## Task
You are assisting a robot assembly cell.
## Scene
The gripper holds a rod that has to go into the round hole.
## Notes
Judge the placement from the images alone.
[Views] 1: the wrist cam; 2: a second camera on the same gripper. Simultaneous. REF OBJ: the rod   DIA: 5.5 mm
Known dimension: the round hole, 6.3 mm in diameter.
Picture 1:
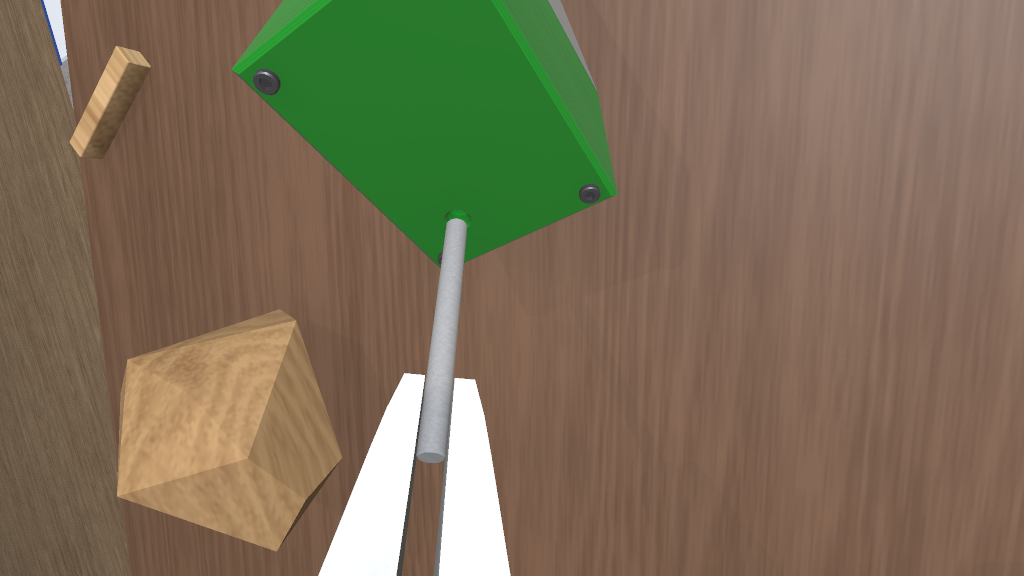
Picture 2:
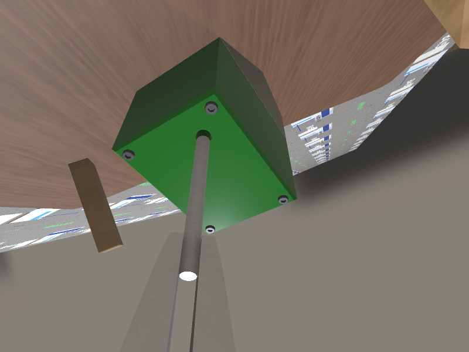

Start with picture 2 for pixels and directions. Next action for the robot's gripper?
It's lined up and straight, so slide it straight in.

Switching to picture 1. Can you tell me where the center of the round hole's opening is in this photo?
[457, 220]

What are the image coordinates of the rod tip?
[456, 225]

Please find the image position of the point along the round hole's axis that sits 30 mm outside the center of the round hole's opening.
[448, 307]

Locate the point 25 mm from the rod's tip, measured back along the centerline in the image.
[448, 298]

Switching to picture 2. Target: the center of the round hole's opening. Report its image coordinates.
[203, 136]

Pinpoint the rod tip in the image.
[203, 140]

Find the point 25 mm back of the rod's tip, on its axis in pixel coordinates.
[198, 182]

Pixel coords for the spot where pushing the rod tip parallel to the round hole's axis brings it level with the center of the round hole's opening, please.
[203, 136]

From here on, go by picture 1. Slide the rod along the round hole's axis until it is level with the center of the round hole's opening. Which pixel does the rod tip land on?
[457, 219]

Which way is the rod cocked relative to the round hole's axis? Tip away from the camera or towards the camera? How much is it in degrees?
0°

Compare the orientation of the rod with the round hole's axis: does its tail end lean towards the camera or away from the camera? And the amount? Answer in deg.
0°
